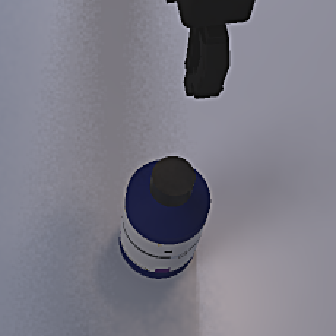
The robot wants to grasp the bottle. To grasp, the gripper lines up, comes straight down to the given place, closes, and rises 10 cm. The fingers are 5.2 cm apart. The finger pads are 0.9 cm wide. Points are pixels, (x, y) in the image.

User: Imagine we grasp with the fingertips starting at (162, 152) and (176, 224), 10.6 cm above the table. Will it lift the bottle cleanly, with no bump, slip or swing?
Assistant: Yes.
